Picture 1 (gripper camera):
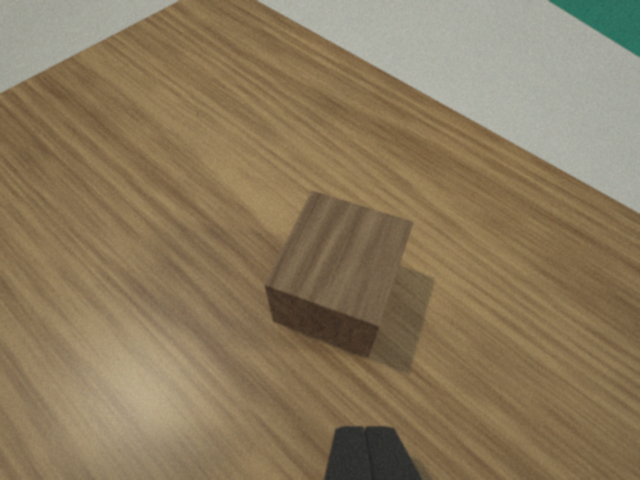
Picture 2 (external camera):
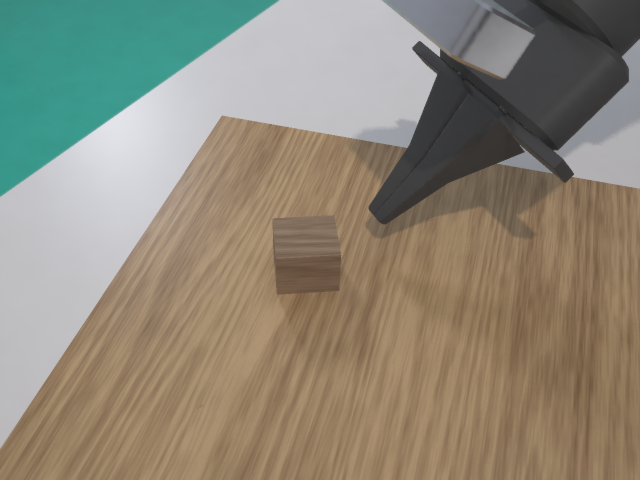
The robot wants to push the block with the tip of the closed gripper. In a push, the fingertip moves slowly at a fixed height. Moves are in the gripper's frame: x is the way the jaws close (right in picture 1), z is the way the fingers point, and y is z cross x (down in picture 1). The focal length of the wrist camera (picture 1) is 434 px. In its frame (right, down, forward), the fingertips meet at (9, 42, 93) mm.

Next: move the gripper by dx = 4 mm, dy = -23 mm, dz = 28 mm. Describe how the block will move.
It slides, and turns counterclockwise by about 20° (seen from above).

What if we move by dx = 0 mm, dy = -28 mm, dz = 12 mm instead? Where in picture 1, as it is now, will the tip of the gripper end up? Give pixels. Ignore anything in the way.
(362, 292)
